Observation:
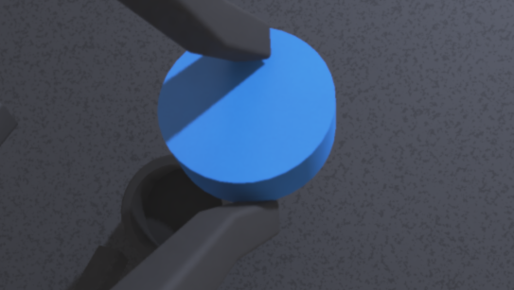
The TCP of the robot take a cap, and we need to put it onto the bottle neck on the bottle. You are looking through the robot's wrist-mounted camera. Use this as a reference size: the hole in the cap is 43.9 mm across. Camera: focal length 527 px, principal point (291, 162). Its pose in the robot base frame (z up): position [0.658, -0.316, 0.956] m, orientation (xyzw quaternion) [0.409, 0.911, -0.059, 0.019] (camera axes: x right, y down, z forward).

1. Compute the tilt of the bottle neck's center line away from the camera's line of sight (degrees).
17 degrees
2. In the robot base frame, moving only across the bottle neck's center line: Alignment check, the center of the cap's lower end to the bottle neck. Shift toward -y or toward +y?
-y
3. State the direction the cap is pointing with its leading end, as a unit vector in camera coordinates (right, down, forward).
[0.07, 0.40, 0.91]
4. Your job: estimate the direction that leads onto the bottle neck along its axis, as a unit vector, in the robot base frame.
[0.00, 0.00, -1.00]
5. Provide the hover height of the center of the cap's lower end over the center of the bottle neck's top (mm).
38 mm
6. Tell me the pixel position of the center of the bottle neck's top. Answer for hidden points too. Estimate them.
(176, 211)
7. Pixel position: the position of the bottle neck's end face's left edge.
(122, 211)
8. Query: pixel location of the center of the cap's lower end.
(254, 127)
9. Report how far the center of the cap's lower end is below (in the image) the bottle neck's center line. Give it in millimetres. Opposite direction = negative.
-24
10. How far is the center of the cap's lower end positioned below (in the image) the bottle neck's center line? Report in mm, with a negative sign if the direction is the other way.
-24
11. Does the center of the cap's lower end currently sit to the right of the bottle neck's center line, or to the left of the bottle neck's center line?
right
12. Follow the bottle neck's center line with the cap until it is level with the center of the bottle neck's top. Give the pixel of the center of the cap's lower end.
(270, 144)
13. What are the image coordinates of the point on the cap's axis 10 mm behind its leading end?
(248, 110)
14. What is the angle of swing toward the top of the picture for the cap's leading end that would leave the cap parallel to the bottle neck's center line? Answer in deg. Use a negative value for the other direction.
18
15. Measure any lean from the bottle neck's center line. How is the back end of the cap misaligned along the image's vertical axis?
Tilted up
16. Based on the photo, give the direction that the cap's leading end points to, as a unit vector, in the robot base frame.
[0.23, 0.20, -0.95]
